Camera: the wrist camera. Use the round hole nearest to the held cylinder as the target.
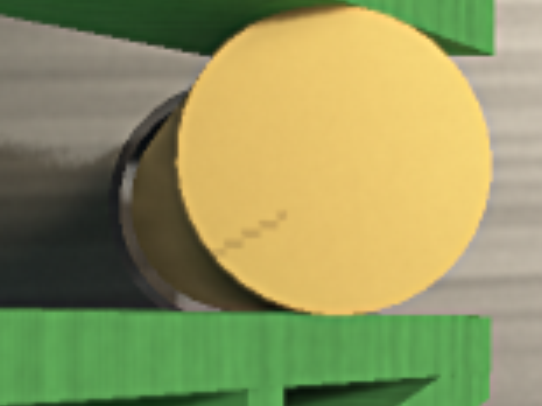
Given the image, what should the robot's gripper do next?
It's lined up and straight, so push it straight in.
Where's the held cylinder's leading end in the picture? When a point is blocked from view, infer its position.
(240,206)
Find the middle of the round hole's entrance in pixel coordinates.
(242,208)
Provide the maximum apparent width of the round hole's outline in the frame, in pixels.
241 px
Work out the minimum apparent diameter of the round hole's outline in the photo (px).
231 px
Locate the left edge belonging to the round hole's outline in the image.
(120,206)
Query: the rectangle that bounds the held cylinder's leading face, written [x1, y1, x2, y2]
[130, 101, 345, 310]
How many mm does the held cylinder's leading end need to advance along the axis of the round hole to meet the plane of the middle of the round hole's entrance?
Hard to tell when looking along the axis: about 0 to 6 mm. A look from the side would settle it.
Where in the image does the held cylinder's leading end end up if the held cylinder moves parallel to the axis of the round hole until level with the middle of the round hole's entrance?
(236,208)
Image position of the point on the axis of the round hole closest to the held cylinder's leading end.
(246,206)
